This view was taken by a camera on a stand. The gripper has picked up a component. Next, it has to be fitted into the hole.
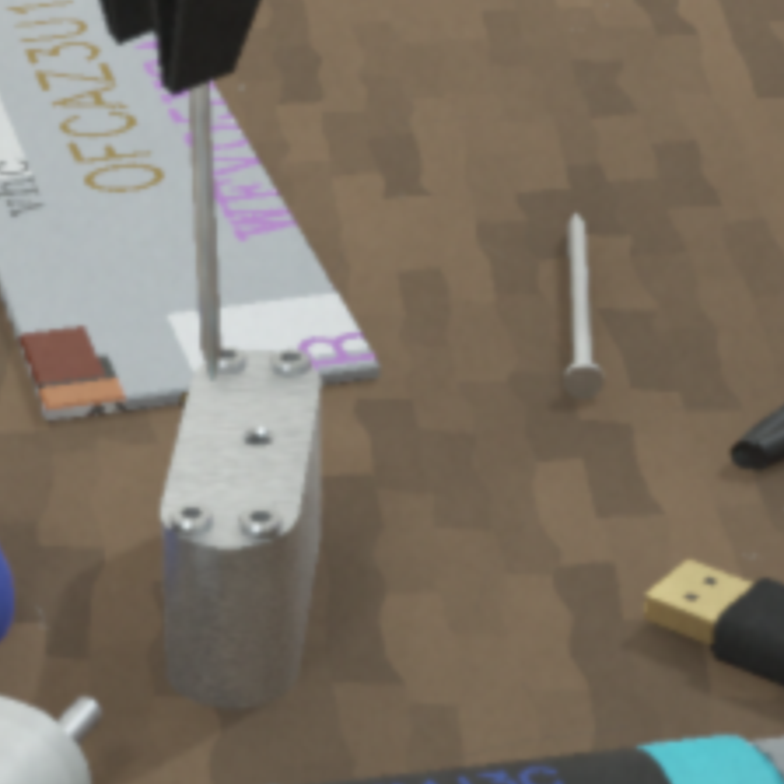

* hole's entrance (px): [257, 437]
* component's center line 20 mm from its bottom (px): [205, 237]
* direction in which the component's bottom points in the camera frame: [0.07, 0.98, 0.21]
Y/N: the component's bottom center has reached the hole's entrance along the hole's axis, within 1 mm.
no
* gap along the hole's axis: 24.0 mm
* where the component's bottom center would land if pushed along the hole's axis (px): [215, 528]
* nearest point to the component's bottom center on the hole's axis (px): [256, 293]
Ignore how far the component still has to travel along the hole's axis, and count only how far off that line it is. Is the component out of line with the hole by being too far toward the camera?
Yes
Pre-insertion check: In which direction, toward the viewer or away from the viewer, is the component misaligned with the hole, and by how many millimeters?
Toward the viewer, 25.1 mm
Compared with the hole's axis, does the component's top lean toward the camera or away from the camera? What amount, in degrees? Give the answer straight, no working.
16.8 degrees away
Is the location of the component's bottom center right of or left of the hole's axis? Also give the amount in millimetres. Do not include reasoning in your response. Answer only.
6.3 mm left
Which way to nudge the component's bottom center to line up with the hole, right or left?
right
